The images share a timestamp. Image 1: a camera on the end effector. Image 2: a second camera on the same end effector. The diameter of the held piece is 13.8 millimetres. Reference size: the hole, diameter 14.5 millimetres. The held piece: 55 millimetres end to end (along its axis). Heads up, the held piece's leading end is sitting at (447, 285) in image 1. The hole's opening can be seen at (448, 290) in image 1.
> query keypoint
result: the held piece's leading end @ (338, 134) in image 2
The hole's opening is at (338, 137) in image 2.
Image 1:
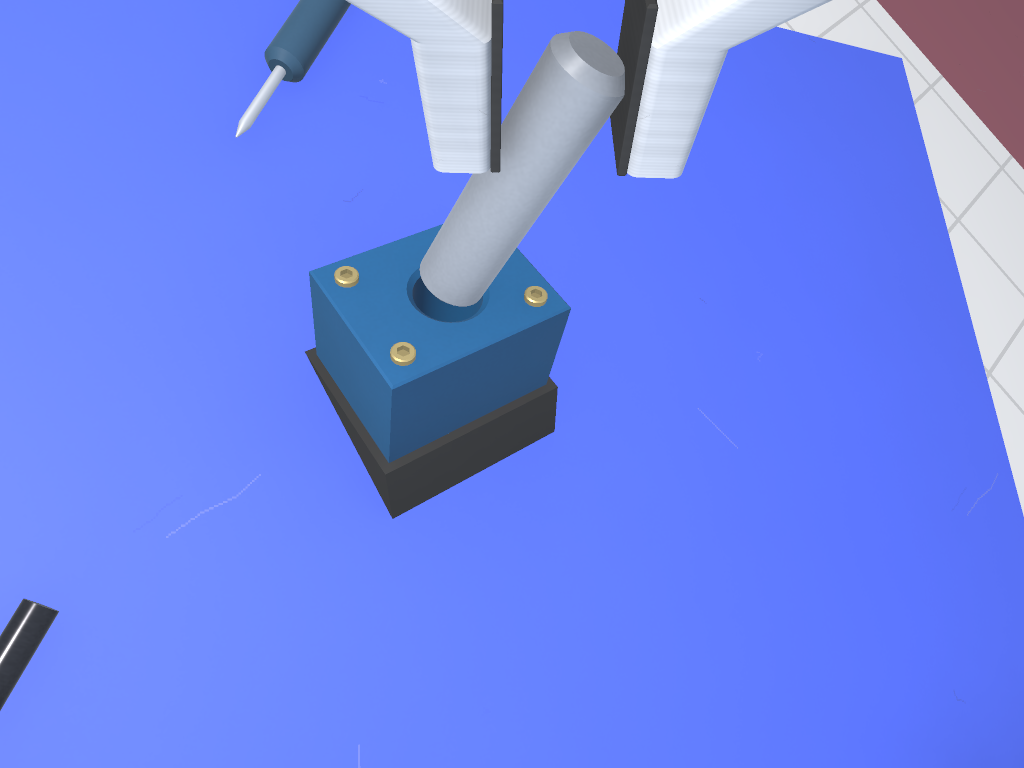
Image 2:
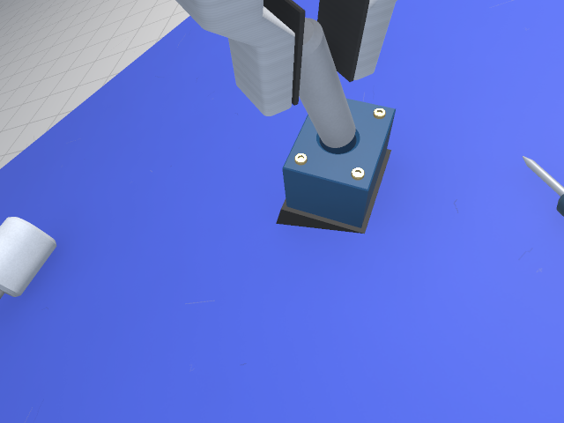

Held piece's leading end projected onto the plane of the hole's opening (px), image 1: (447, 290)
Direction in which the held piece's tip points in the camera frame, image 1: [-0.46, 0.53, 0.71]
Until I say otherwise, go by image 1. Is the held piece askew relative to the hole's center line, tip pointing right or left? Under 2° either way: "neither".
Left
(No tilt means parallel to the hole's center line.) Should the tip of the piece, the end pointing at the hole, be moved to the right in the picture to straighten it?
Yes
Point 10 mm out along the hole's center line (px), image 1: (452, 255)
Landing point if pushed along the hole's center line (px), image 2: (338, 137)
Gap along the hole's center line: 1.7 mm
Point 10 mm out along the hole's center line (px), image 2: (339, 119)
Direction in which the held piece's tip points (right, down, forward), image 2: [0.33, 0.32, 0.89]
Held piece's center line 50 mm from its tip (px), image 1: (579, 81)
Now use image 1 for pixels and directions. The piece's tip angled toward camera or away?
toward
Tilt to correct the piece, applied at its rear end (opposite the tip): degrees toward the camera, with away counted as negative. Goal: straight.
2°
